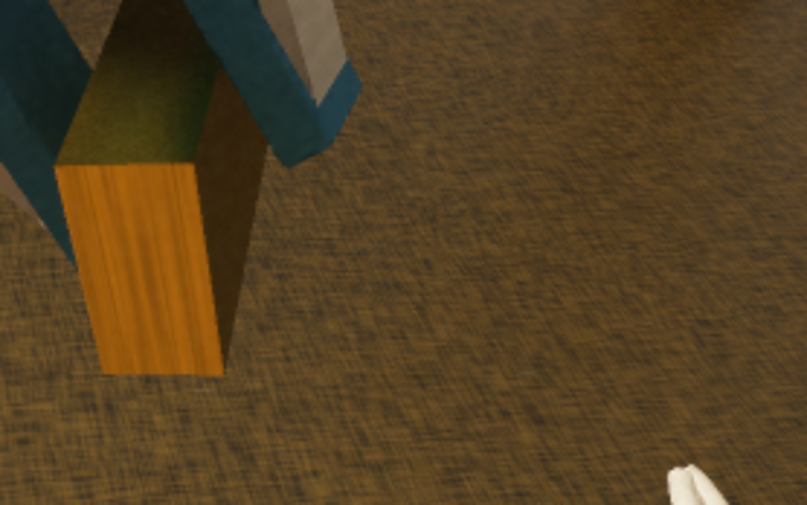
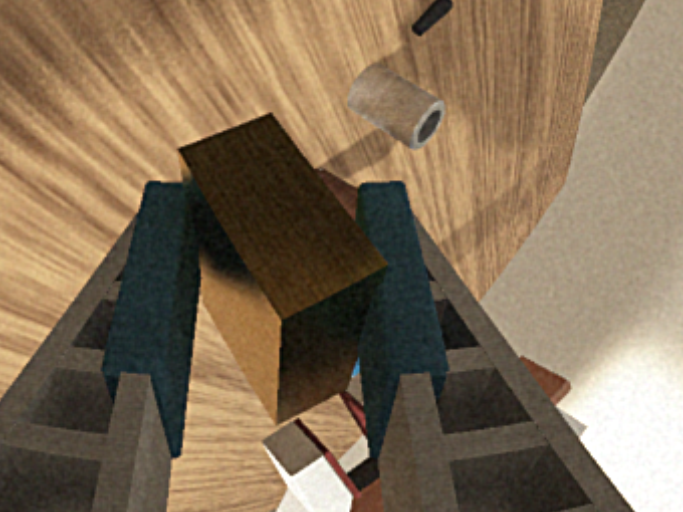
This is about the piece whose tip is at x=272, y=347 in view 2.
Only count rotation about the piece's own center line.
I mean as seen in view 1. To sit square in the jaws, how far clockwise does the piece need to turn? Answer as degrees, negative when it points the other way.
-29.1
